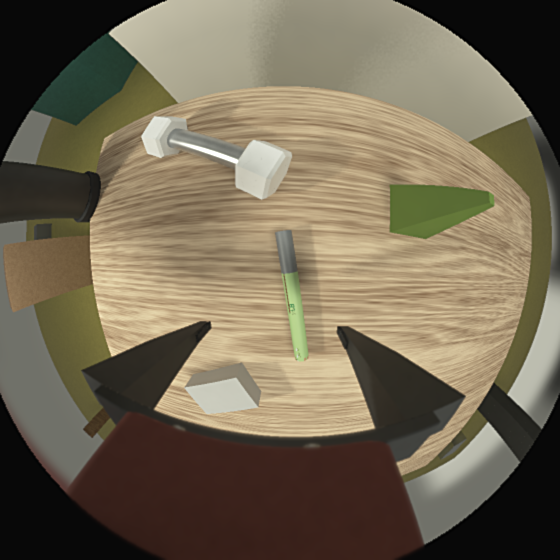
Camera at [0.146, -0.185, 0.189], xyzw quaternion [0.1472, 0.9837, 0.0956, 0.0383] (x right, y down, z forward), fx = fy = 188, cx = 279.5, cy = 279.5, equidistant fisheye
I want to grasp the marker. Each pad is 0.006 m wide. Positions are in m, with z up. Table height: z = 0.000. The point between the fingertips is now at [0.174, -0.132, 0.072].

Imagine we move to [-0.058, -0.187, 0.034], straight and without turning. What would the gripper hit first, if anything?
The pyramid
